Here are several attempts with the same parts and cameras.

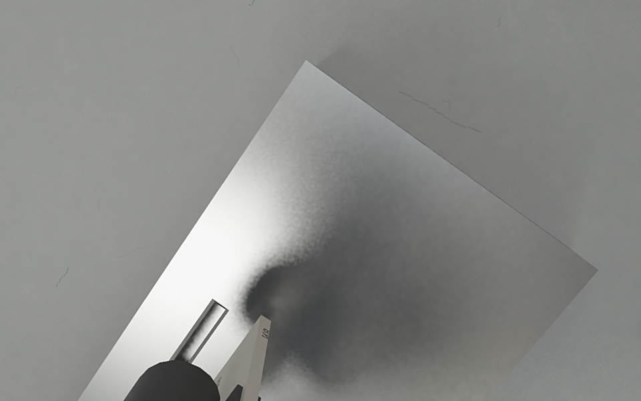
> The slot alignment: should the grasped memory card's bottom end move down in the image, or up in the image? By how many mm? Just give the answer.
0 mm

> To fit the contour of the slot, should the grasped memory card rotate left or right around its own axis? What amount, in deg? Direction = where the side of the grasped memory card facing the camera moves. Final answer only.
0°

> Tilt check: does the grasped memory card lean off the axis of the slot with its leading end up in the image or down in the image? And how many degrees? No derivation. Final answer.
Up, 6°

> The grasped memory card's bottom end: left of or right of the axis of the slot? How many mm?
Right, 10 mm
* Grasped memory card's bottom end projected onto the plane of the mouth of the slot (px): (233, 359)

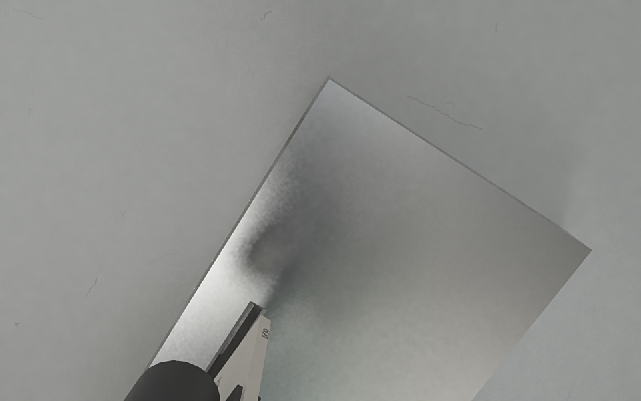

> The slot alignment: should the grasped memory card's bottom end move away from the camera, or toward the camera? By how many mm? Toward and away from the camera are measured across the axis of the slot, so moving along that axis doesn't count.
Away, 5 mm

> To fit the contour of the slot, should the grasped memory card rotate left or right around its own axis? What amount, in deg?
Left, 2°

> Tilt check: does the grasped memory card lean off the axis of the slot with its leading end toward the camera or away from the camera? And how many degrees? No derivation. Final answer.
0°

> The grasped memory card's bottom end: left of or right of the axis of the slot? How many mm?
Right, 1 mm
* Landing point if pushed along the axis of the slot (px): (238, 333)

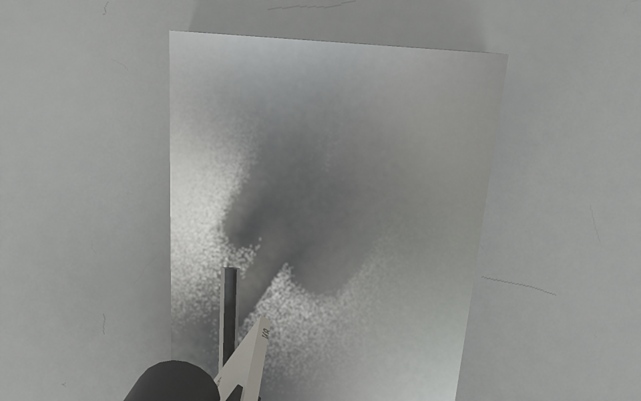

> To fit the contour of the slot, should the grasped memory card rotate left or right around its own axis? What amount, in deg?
Left, 31°

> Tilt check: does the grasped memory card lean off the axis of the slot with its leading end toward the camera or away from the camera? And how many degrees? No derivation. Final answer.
Away, 1°

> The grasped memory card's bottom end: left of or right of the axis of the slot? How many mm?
Right, 3 mm
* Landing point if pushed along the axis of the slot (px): (241, 325)

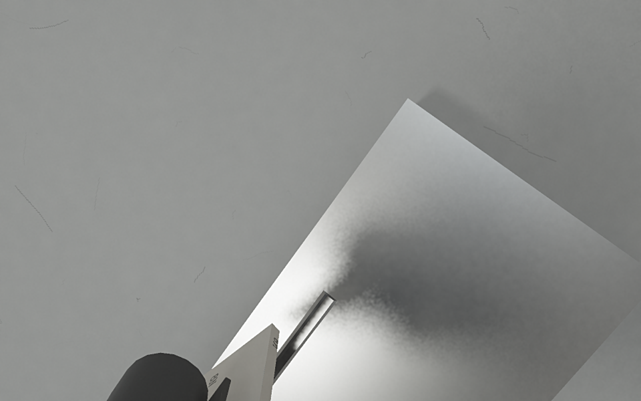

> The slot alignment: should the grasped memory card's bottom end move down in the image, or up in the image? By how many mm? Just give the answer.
Down, 3 mm

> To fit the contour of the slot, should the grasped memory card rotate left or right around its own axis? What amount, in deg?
Left, 16°

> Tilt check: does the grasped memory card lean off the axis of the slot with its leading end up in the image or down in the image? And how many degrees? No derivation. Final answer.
Up, 12°

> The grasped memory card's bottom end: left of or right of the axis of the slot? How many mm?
Left, 5 mm
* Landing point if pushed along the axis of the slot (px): (277, 323)

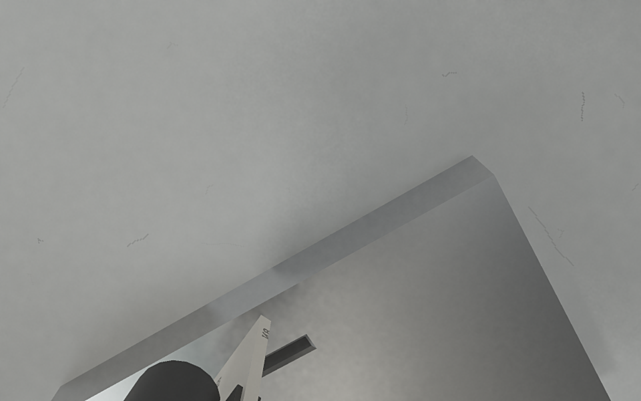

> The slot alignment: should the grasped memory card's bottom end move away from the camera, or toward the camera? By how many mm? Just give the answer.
Away, 5 mm

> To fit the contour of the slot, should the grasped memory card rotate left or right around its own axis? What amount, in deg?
Right, 24°

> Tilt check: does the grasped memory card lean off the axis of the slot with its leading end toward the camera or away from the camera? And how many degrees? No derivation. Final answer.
Away, 3°

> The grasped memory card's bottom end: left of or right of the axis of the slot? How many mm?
Left, 5 mm
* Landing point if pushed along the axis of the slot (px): (234, 345)

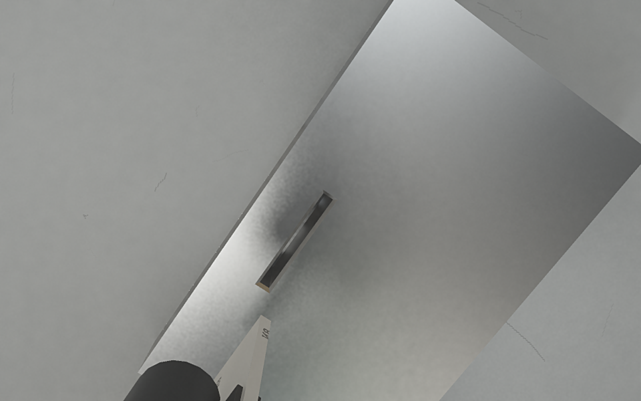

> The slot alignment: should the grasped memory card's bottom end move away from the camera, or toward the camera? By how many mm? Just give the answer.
Toward, 18 mm

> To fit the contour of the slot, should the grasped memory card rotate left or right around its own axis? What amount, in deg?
0°

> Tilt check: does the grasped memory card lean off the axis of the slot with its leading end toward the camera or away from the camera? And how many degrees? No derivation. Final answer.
0°

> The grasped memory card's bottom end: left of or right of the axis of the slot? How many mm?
Left, 8 mm
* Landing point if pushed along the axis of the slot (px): (244, 310)

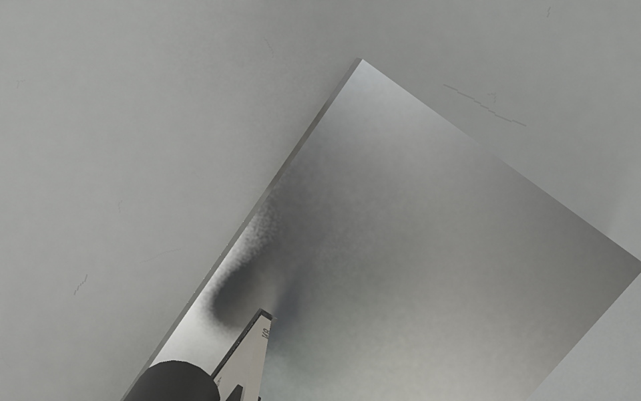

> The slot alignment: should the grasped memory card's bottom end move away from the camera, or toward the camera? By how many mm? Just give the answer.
0 mm

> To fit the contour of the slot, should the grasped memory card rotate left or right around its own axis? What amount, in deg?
0°

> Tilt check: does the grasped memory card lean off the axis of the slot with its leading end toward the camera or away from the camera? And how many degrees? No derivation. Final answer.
0°

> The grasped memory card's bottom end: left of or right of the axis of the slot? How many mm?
0 mm
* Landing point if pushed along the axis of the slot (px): (229, 366)

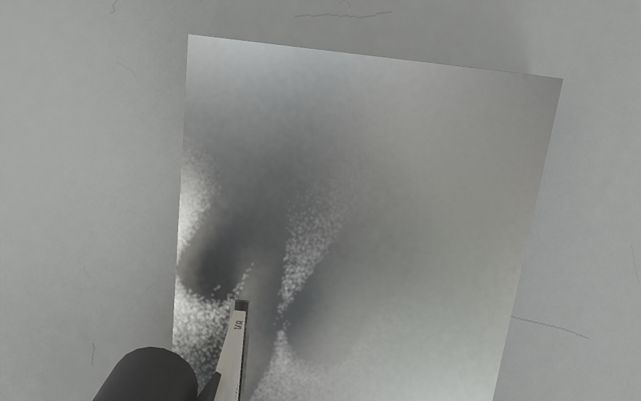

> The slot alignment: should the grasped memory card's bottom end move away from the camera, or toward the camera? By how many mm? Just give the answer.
0 mm

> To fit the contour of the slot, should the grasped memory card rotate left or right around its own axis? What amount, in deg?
0°

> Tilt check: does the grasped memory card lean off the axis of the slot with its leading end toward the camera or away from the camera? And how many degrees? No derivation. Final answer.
0°

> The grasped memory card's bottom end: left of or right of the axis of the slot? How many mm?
0 mm
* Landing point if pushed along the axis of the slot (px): (236, 363)
